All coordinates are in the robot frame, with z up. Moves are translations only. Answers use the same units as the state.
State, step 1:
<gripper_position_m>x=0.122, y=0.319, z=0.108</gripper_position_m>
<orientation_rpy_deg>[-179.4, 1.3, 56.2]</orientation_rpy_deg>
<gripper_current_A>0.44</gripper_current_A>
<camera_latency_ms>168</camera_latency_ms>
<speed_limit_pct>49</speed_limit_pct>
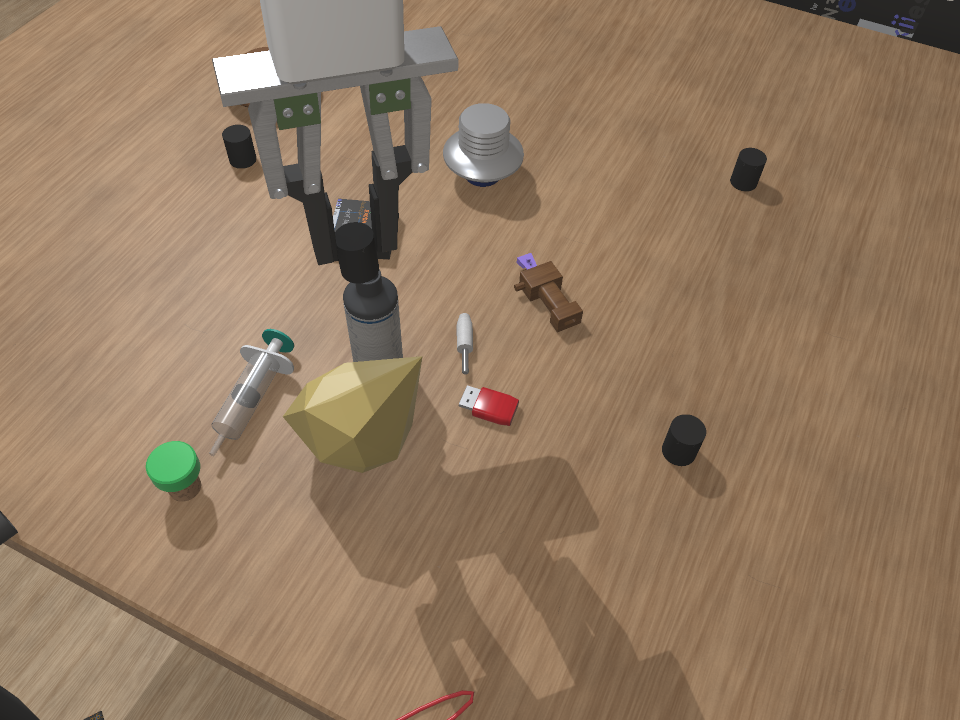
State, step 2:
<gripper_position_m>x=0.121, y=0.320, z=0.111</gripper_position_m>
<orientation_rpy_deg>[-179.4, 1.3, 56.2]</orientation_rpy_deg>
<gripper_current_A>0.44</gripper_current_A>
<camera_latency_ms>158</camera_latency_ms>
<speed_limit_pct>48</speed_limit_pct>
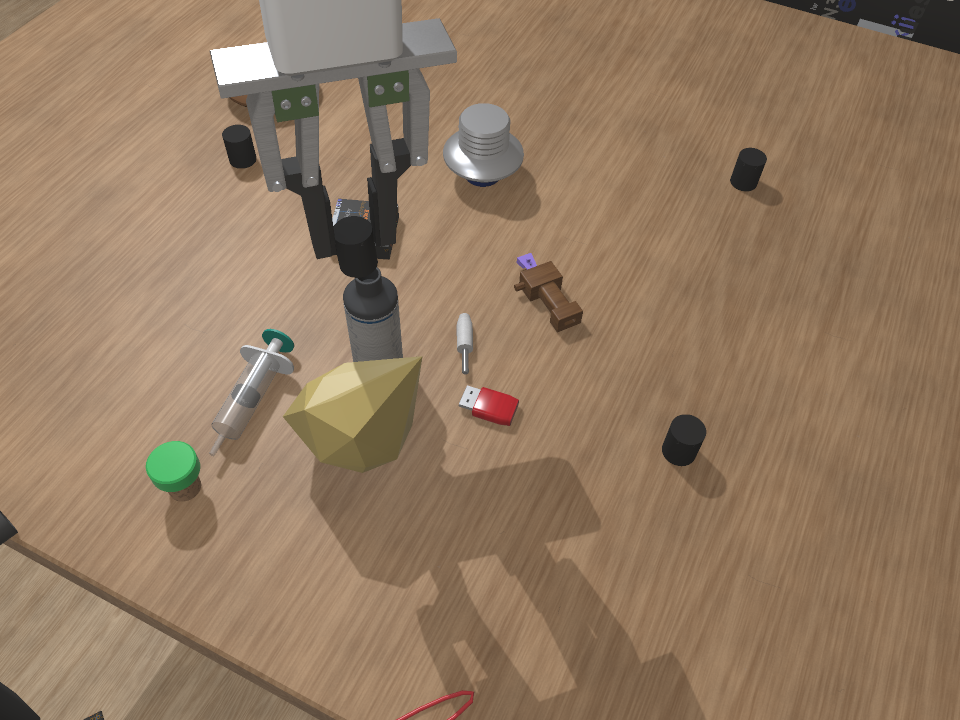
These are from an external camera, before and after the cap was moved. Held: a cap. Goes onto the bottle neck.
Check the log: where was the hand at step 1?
x=0.122, y=0.319, z=0.108

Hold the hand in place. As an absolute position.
x=0.121, y=0.320, z=0.111
